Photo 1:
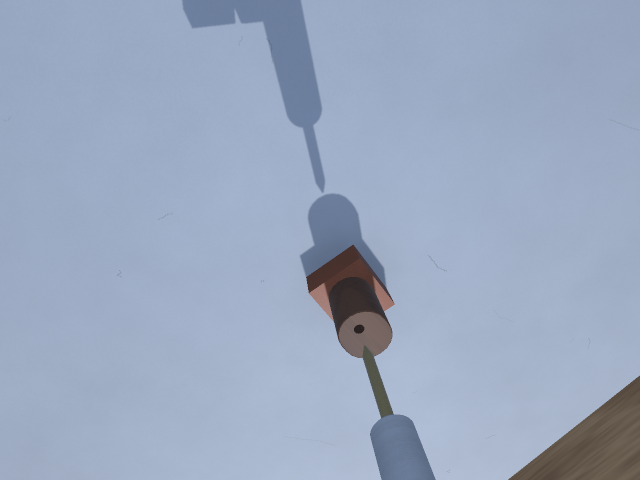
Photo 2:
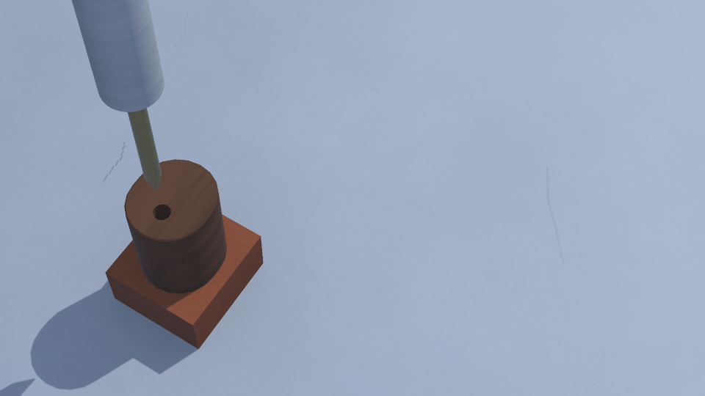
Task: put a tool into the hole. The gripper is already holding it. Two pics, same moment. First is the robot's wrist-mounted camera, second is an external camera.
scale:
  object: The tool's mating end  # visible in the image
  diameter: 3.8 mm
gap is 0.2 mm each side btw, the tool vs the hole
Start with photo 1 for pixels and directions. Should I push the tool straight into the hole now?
Yes. It's lined up and straight, so push it straight in.
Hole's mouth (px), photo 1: (359, 329)
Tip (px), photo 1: (364, 345)
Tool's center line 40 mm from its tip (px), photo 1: (394, 438)
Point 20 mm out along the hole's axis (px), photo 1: (370, 364)
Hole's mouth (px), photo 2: (161, 212)
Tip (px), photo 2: (156, 189)
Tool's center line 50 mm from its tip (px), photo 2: (121, 43)
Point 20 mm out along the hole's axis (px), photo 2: (150, 164)
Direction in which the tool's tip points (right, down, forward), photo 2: [-0.03, 0.52, 0.86]
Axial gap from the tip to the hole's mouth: 10 mm
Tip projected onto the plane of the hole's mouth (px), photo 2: (161, 212)
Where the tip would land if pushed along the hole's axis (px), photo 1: (358, 329)
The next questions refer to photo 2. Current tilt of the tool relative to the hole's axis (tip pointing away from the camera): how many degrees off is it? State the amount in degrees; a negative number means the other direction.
0
